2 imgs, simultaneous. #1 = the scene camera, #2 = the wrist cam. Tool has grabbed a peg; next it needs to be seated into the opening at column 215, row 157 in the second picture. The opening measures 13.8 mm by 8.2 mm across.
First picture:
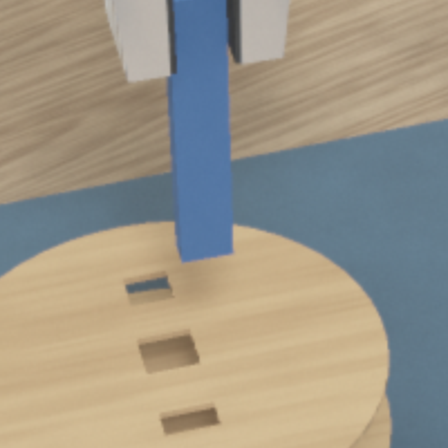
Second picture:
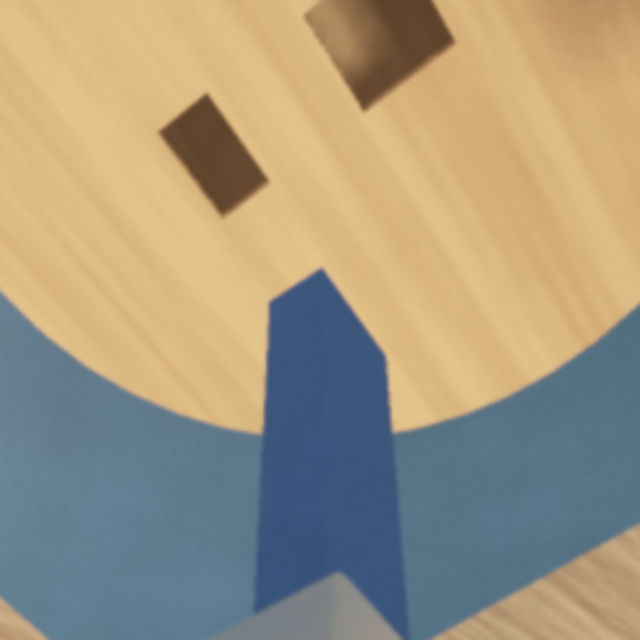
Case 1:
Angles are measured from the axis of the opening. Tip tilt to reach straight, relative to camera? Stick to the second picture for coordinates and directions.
4.4° away from the camera.
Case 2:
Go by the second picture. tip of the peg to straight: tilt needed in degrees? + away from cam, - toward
+4.4°
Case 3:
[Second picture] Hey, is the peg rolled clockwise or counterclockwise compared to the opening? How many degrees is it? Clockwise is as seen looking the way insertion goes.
0.0°
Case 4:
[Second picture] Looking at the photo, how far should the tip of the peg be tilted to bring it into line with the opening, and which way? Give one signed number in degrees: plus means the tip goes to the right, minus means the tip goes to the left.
-4.3°
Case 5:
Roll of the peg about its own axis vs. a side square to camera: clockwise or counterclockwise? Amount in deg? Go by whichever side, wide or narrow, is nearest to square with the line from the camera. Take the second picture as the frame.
32.9° counterclockwise
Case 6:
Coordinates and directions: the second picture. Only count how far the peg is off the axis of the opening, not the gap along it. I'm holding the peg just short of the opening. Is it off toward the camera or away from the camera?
It's off away from the camera.
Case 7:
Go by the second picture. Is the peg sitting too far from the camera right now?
Yes
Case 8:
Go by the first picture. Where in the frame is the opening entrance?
(189, 418)
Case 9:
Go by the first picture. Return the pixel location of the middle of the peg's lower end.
(204, 250)
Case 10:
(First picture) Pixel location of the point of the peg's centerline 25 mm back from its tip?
(201, 170)
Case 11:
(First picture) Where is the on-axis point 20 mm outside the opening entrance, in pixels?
(182, 357)
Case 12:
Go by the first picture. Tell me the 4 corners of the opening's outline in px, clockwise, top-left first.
(158, 413), (213, 401), (221, 423), (165, 435)
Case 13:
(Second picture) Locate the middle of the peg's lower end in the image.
(328, 326)
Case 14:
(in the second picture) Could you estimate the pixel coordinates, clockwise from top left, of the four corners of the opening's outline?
(157, 132), (207, 91), (271, 182), (222, 219)
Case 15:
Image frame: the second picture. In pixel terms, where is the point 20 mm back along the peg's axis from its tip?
(330, 436)
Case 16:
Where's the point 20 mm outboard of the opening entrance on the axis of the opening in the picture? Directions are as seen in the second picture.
(216, 214)
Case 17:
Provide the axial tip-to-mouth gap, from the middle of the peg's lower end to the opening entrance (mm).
44.2
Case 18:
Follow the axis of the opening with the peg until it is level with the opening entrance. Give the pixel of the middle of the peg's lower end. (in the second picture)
(302, 180)
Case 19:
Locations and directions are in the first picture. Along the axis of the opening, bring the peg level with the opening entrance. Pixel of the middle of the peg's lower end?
(219, 390)
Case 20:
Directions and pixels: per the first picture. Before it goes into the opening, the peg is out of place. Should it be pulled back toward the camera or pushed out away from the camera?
Pulled back
